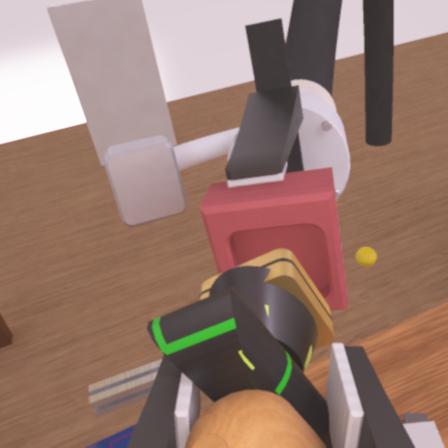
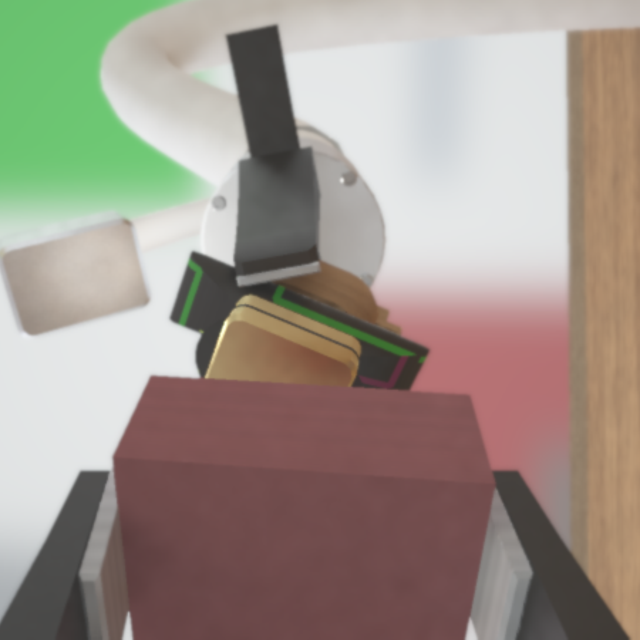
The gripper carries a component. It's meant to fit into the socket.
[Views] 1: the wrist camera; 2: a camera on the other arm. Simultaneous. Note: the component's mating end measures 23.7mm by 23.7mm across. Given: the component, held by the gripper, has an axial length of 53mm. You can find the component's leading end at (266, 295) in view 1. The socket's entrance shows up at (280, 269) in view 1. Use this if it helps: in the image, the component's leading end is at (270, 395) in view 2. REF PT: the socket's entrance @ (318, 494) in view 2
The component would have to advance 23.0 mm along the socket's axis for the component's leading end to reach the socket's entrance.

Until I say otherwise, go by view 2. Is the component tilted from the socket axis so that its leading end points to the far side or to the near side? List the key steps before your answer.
Leading end at (270, 395)
50 mm back along its center line: (312, 292)
If it were straight, that would be at (291, 275)
The difference has a component of 14.3 px to the far side
At about 3.78 px/mm, that's 14.3 / 3.78 = 3.8 mm
Its back end leans asin(3.8 / 50) = 4° that way, so its leading end points to the near side
So: Near side
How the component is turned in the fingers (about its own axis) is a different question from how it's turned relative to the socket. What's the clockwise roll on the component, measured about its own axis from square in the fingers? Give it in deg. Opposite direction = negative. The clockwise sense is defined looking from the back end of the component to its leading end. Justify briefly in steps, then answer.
Across its leading end, its midline runs from (210, 370) to (331, 421)
Square in the fingers, that would run from (209, 401) to (335, 390)
So it's rolled about 32° counterclockwise
So: -32
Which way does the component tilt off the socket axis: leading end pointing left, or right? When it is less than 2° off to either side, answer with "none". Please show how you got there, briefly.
Leading end at (270, 395)
50 mm back along its center line: (312, 292)
If it were straight, that would be at (291, 275)
The difference has a component of 22.4 px right
At about 4.19 px/mm, that's 22.4 / 4.19 = 5.3 mm
Its back end leans asin(5.3 / 50) = 6° that way, so its leading end points left
So: Left
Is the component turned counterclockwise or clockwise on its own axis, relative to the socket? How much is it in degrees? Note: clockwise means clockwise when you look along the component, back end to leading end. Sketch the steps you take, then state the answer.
Across its leading end, its midline runs from (210, 370) to (331, 421)
Matched to the socket, that would run from (207, 388) to (336, 403)
So it's rolled about 19° counterclockwise
So: 19° counterclockwise
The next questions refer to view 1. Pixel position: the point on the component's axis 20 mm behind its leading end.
(266, 366)
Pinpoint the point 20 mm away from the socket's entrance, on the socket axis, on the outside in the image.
(274, 315)
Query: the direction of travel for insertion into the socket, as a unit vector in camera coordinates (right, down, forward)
[0.12, -0.49, 0.86]
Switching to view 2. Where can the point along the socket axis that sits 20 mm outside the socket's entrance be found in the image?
(323, 410)
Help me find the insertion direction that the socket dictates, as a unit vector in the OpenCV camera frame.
[-0.09, 0.42, -0.90]
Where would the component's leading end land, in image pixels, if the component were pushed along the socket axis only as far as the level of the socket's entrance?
(254, 489)
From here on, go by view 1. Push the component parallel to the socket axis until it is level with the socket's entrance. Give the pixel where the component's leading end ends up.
(274, 243)
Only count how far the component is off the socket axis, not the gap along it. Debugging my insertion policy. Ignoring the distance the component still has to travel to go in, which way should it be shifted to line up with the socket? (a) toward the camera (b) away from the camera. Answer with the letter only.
b
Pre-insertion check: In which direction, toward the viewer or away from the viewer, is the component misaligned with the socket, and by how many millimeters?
Toward the viewer, 8.7 mm
